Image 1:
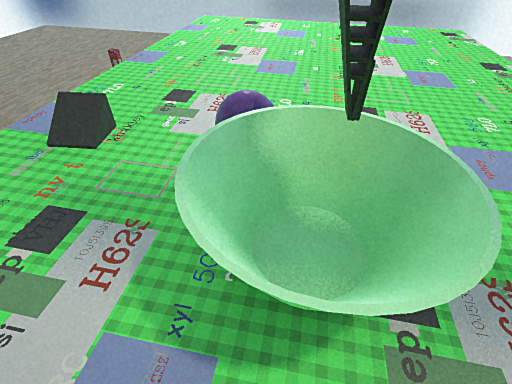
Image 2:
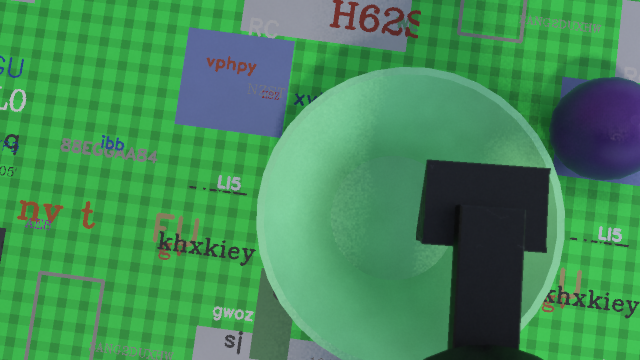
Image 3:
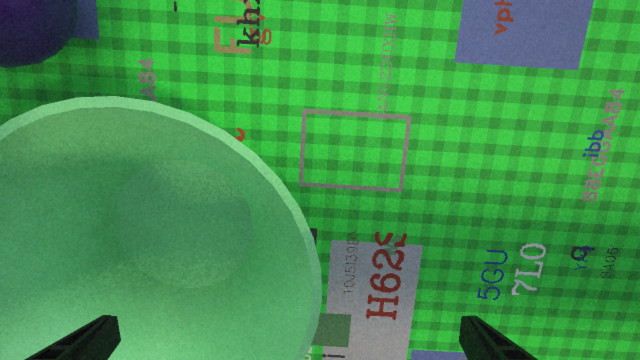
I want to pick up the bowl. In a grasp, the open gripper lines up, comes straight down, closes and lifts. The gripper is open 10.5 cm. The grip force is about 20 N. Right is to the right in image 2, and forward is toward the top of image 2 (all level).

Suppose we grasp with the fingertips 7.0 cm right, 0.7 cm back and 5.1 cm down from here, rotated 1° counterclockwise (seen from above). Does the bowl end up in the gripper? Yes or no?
No
